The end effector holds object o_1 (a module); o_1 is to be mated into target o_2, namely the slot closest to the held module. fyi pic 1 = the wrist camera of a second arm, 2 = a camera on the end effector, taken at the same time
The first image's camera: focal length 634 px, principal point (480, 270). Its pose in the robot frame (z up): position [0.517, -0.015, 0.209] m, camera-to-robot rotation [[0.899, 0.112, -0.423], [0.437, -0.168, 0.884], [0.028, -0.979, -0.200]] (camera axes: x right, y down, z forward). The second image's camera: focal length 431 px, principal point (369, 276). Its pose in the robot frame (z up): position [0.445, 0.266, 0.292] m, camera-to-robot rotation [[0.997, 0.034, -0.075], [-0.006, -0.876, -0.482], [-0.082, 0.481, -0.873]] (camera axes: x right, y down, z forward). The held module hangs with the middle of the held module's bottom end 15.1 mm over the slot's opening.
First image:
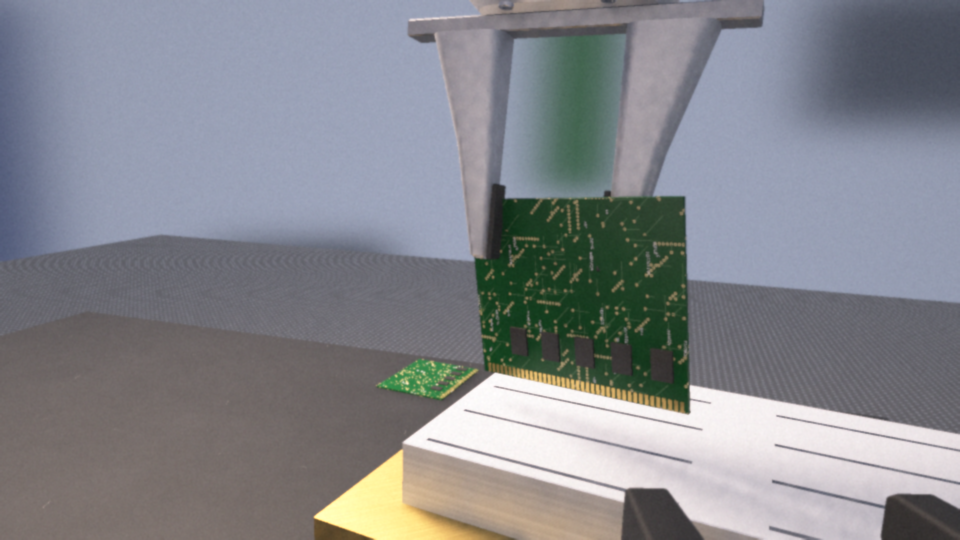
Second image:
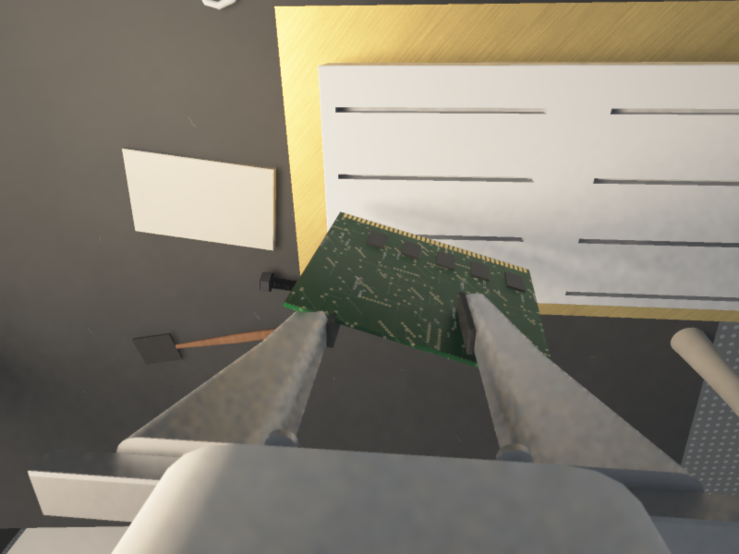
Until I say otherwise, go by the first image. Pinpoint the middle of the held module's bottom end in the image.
(575, 389)
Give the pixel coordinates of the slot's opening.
(568, 434)
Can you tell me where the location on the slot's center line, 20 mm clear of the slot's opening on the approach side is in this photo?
(572, 380)
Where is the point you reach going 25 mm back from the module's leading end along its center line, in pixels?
(571, 322)
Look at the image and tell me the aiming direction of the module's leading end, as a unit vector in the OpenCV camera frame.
[0.09, 0.98, 0.20]
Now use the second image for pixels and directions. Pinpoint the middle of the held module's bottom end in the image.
(433, 241)
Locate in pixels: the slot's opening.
(430, 237)
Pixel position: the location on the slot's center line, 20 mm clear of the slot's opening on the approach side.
(432, 256)
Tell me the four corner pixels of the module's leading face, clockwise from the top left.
(344, 212), (524, 267), (523, 270), (343, 215)
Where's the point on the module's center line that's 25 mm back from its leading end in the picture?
(429, 271)
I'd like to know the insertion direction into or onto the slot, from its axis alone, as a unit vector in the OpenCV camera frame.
[0.08, -0.48, 0.87]
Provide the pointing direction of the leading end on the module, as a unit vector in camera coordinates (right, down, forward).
[0.19, -0.52, 0.83]
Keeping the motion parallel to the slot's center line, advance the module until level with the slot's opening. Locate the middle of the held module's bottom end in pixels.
(431, 228)
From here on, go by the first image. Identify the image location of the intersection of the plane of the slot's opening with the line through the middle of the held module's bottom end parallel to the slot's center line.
(573, 429)
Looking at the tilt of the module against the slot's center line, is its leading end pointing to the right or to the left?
right
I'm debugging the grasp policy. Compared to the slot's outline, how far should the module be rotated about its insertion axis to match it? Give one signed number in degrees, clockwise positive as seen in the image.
-14°
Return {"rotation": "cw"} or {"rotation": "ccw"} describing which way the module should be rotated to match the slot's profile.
{"rotation": "ccw"}
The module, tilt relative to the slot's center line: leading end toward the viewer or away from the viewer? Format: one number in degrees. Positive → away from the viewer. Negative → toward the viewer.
1
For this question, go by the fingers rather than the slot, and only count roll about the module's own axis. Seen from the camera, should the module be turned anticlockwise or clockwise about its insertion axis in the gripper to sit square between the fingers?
Anticlockwise
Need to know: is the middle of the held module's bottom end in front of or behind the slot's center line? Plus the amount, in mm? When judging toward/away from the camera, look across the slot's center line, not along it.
4.2 mm behind
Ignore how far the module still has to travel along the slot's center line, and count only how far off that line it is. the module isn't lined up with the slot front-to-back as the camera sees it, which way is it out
back, away from the camera
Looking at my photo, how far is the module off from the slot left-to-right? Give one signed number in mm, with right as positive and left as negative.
+1.4 mm
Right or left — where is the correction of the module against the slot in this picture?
Left
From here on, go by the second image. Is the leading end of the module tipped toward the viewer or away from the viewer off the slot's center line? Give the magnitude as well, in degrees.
2° toward
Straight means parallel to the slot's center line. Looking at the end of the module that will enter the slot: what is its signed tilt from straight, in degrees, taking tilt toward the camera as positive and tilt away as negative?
2°
